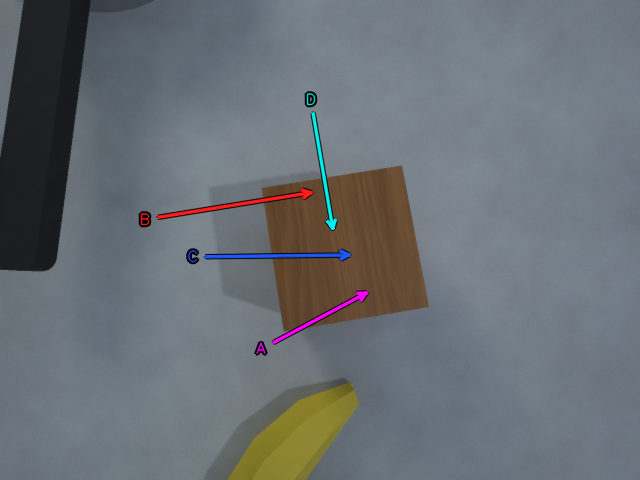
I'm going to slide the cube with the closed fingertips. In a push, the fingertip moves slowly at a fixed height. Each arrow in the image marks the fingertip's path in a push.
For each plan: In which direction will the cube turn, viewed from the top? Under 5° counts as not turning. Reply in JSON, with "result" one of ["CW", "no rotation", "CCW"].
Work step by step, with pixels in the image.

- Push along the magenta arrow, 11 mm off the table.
Center of mass: (339, 251)
Path: (274, 342) to (366, 293)
Looking along the push, its line passes 24 mm right of the center of mass.
Pushing on the right turns it counterclockwise.
Answer: {"result": "CCW"}
